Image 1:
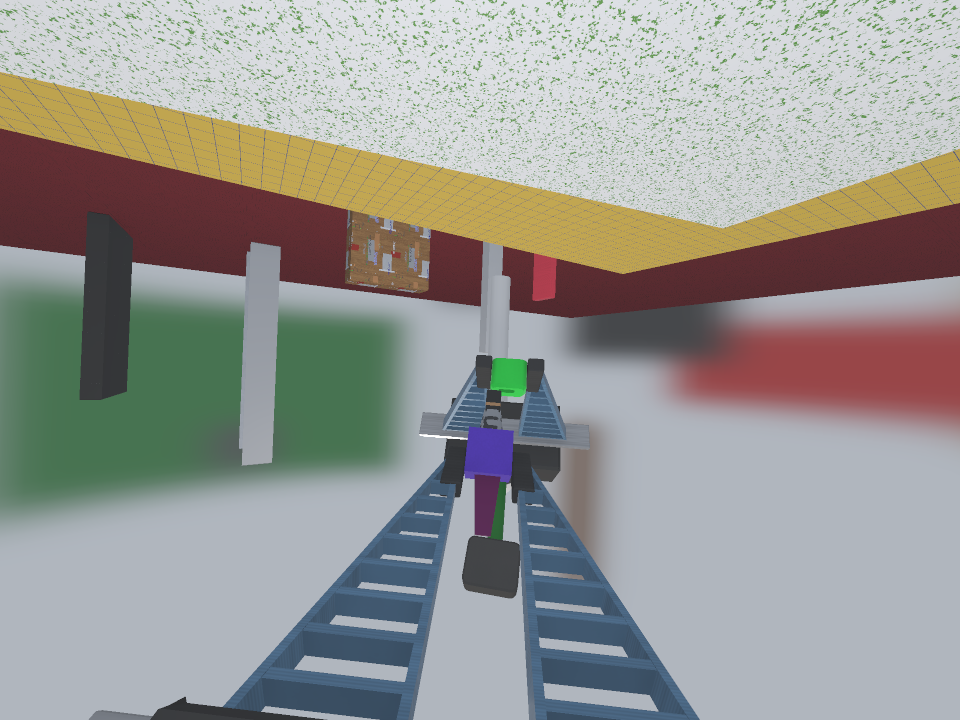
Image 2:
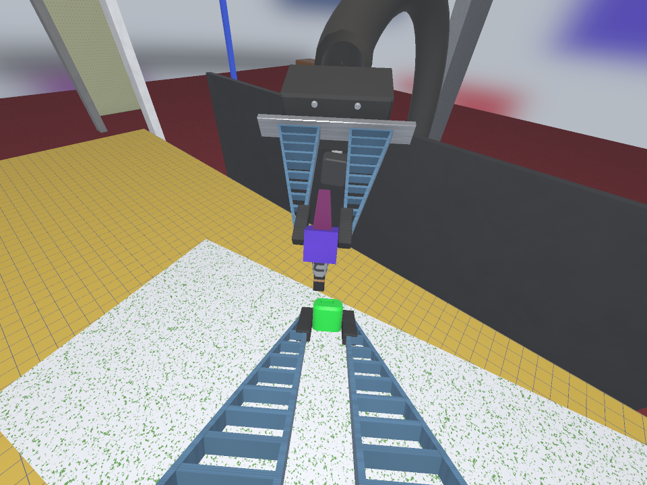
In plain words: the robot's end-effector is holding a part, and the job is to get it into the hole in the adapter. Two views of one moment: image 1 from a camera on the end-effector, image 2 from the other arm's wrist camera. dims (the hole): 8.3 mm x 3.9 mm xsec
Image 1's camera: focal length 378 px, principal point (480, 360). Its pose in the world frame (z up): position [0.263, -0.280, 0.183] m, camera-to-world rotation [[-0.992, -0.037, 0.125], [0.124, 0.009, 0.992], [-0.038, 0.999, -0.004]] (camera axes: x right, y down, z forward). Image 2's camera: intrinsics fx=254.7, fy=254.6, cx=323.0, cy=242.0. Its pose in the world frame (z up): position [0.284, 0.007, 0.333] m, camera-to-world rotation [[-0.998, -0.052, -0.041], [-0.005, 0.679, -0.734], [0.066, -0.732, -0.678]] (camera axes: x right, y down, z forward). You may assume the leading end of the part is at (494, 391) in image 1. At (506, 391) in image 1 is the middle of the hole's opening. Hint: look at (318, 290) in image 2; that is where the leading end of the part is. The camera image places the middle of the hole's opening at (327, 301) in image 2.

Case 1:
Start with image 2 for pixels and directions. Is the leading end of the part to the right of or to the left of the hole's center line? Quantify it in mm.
Left, 5.9 mm
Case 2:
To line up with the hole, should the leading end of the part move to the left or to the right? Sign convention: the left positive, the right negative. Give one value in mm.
-5.9
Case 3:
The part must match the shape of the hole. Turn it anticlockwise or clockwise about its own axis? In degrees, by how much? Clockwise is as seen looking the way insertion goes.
Can't tell exactly from this view: probably between 8° clockwise and 33° anticlockwise. A closer look or another angle would help.
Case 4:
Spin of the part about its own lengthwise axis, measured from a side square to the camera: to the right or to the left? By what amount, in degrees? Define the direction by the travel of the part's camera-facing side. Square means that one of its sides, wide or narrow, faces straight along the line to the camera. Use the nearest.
Can't tell exactly from this view: probably between 13° left and 30° right. I'd look again from closer, or from another side.
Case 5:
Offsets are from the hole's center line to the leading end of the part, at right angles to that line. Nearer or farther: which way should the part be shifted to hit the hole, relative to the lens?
Nearer
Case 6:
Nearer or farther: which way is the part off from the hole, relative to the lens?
Farther
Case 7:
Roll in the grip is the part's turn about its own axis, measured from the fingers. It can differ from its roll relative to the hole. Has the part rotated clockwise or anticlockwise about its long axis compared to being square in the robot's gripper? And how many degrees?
Unclear from this view: probably between 20° clockwise and 22° anticlockwise. A closer look or another angle would help.
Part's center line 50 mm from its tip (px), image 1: (485, 497)
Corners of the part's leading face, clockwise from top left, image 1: (486, 389), (501, 390), (501, 392), (486, 391)
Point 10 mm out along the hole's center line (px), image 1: (505, 409)
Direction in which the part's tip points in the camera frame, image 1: [0.09, -0.88, 0.47]
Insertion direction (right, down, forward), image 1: [0.09, -0.88, 0.47]
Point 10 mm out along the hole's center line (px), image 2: (328, 286)
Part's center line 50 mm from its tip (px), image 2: (323, 214)
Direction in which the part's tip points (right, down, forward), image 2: [-0.06, 0.97, 0.25]
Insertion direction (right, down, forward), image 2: [-0.06, 0.97, 0.25]
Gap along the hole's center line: 3.8 mm
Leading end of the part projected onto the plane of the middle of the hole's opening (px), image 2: (318, 295)
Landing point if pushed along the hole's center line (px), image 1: (494, 384)
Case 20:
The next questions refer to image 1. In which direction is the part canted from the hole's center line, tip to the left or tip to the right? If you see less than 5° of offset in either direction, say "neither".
neither
